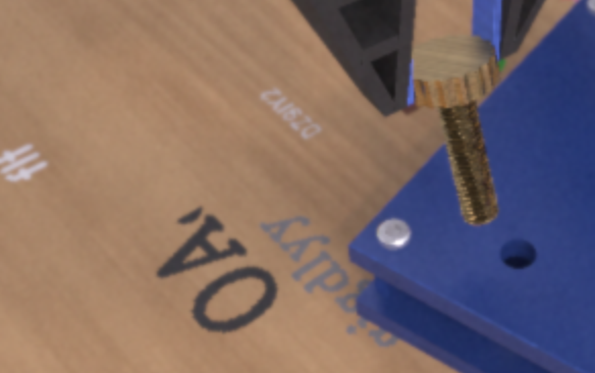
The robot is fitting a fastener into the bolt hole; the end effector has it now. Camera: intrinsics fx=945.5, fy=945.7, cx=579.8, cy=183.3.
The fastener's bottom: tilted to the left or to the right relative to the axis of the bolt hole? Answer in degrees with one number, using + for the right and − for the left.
13
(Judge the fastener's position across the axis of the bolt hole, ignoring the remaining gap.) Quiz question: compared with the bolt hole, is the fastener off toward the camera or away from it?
Toward it
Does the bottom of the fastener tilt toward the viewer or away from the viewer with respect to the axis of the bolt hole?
toward
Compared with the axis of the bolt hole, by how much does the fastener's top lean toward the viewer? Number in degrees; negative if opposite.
-15
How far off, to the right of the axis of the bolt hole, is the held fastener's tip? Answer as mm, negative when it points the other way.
-6.5
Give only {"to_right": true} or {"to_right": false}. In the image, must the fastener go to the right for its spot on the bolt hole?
{"to_right": true}
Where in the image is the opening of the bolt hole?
(518,253)
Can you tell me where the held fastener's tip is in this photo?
(481,214)
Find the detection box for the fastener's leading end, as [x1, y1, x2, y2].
[463, 204, 498, 225]
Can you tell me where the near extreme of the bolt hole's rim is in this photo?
(517,269)
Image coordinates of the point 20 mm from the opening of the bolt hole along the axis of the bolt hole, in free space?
(525,176)
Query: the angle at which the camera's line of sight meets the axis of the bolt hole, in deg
36°
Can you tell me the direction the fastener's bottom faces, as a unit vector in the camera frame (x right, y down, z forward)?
[0.12, 0.81, 0.57]
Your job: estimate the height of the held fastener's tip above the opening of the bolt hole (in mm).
11.0 mm
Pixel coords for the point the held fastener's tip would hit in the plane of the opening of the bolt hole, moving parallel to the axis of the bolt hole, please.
(479,255)
